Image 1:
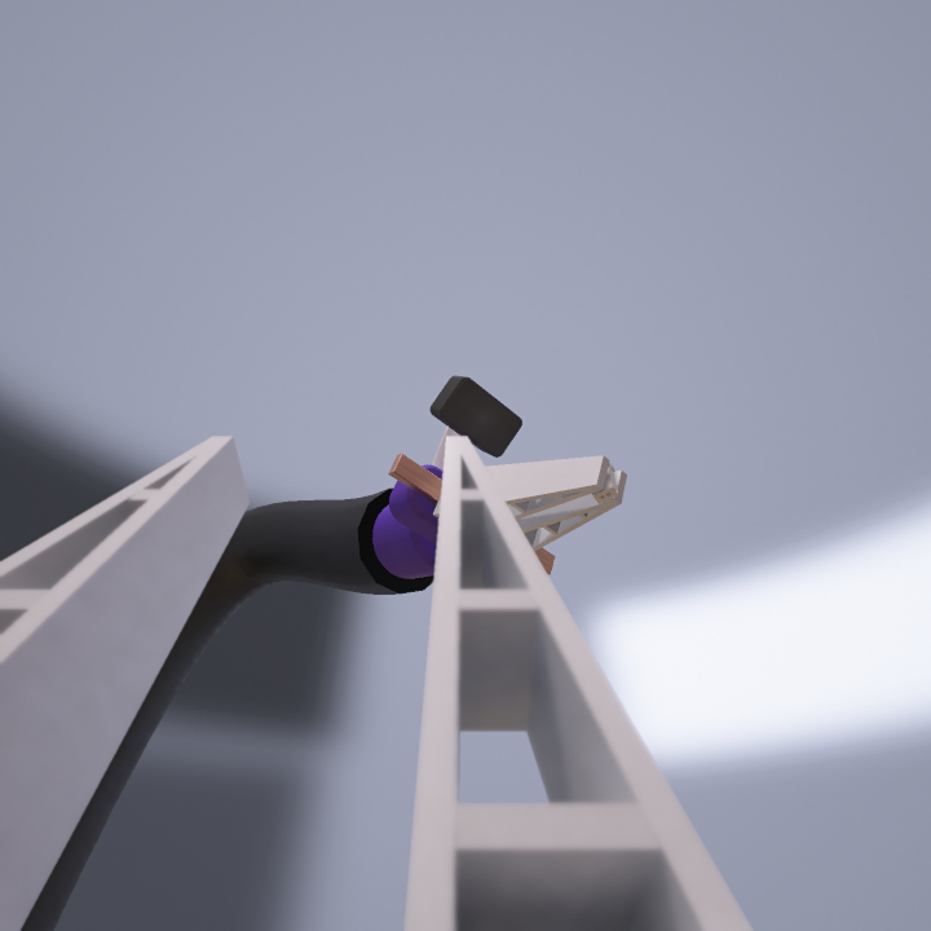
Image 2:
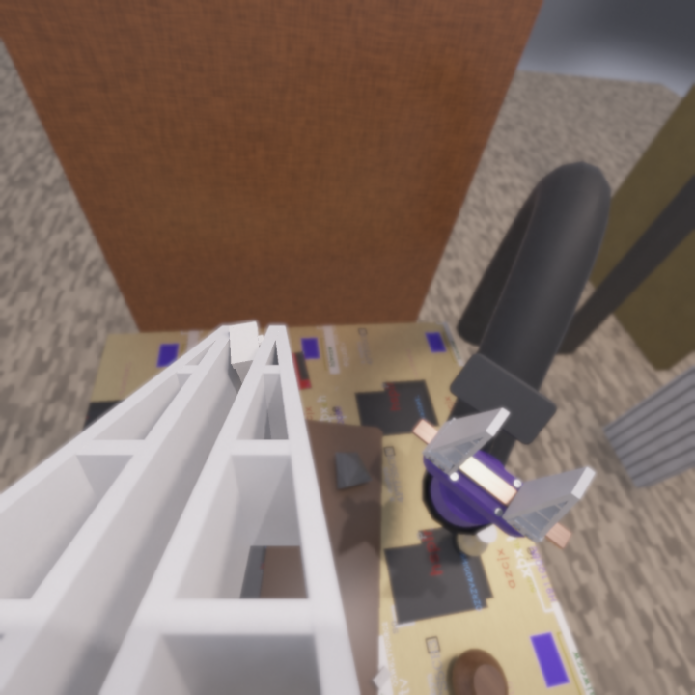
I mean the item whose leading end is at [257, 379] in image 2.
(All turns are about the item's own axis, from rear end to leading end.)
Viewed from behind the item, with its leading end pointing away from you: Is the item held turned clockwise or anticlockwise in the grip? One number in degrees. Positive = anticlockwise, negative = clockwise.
13
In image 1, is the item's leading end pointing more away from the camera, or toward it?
Toward
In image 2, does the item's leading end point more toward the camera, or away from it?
Away
